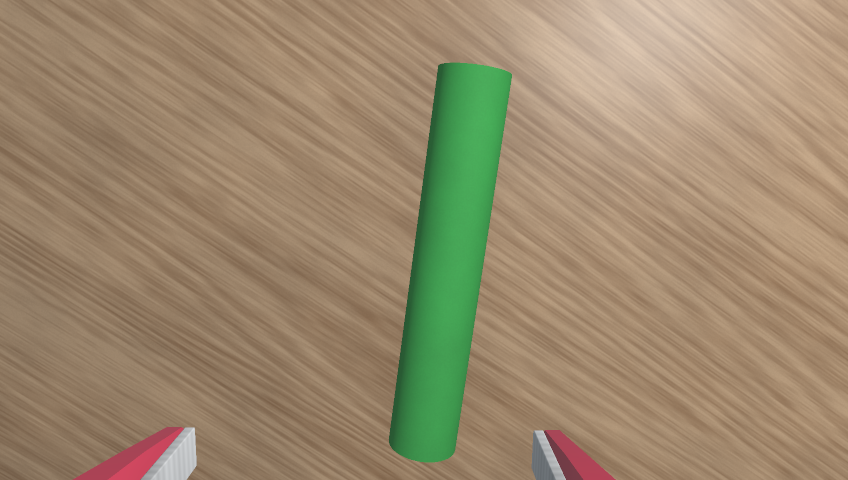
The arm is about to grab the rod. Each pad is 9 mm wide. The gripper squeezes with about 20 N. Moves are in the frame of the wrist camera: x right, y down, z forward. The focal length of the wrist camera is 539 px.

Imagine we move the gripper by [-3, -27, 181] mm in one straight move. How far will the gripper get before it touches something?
About 148 mm

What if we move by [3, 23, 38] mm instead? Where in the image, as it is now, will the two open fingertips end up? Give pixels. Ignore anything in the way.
[265, 475] and [517, 477]

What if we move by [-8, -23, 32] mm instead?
[215, 315] and [477, 318]
